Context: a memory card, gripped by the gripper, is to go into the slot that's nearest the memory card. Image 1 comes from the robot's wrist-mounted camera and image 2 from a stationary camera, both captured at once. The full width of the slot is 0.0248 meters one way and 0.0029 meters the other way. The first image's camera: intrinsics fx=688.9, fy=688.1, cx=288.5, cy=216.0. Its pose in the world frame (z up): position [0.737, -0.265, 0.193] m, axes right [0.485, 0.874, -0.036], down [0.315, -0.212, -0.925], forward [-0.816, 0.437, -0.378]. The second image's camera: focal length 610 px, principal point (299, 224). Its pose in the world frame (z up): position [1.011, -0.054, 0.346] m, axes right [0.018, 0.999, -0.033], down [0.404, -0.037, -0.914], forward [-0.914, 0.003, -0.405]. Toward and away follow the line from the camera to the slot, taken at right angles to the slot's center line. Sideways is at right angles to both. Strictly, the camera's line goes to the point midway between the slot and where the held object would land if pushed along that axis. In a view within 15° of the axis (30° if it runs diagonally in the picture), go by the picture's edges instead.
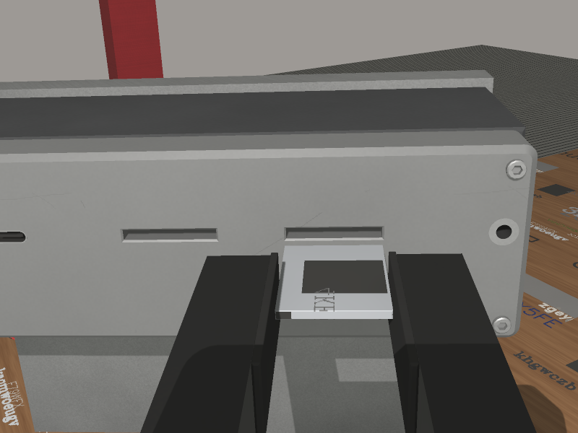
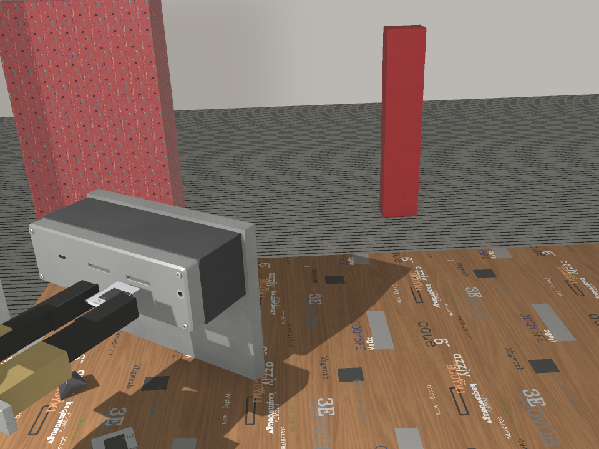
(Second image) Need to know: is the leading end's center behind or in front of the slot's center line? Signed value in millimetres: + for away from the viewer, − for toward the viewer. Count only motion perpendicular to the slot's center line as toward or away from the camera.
0.3
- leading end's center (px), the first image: (333, 248)
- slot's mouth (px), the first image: (333, 233)
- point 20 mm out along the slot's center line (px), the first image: (334, 268)
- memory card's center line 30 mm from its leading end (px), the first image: (333, 310)
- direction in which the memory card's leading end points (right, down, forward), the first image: [0.06, -0.38, 0.92]
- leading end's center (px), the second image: (129, 286)
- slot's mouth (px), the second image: (137, 280)
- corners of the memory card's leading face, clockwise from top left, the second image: (117, 281), (140, 288), (141, 291), (118, 283)
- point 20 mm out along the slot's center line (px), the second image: (118, 292)
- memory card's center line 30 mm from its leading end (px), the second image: (98, 304)
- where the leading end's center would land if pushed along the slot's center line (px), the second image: (137, 281)
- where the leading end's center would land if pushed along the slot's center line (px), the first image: (333, 234)
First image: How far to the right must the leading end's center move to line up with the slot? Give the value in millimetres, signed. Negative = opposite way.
0.1
